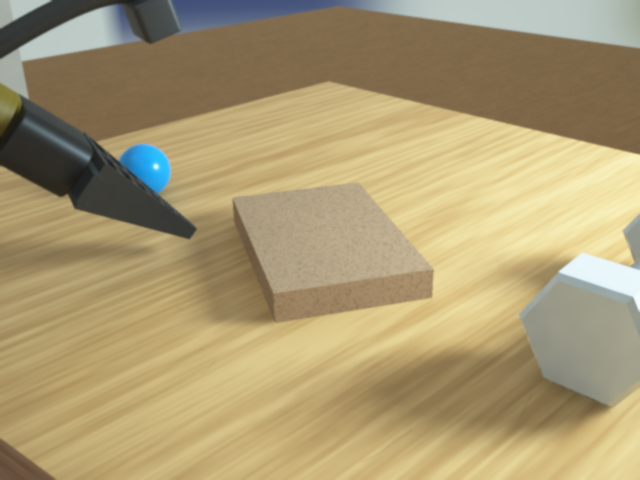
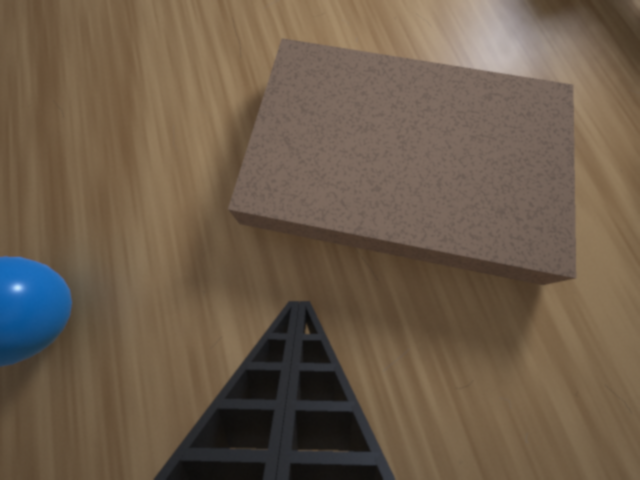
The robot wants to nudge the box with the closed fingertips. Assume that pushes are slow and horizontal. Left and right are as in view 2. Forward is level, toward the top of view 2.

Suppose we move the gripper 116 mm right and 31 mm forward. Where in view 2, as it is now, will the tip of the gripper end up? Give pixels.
(558, 237)

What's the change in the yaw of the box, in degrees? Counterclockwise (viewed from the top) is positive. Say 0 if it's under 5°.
12
